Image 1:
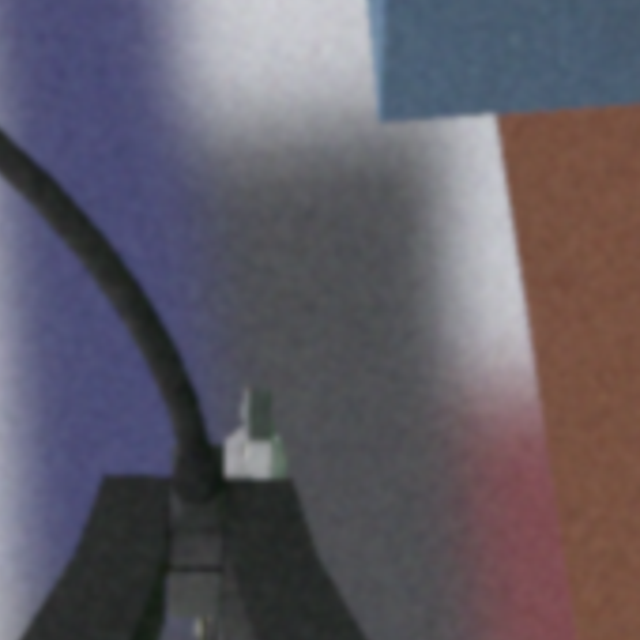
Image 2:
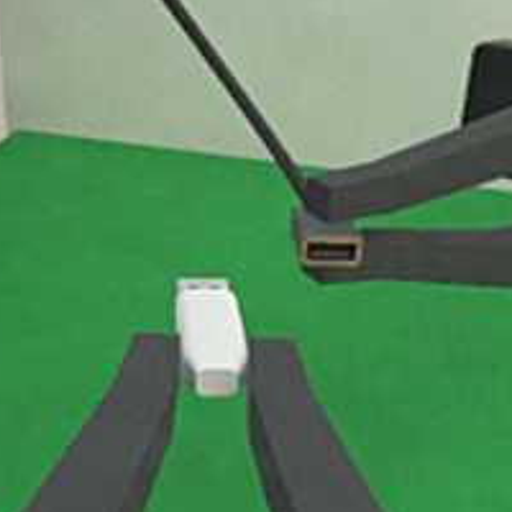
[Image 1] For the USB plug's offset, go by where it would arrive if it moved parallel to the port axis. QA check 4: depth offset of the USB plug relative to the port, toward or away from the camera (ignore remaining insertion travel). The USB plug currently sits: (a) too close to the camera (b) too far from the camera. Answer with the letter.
b
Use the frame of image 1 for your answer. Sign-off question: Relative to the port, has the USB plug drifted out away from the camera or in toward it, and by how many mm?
Out away from the camera, 32.1 mm
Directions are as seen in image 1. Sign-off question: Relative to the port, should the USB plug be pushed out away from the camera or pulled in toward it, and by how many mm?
In toward the camera, 32.1 mm
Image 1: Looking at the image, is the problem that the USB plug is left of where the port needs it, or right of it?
It's right of it.
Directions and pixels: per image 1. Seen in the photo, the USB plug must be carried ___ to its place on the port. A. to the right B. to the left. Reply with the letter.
B
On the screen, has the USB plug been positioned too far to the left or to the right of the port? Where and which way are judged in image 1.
It has been positioned too far to the right.
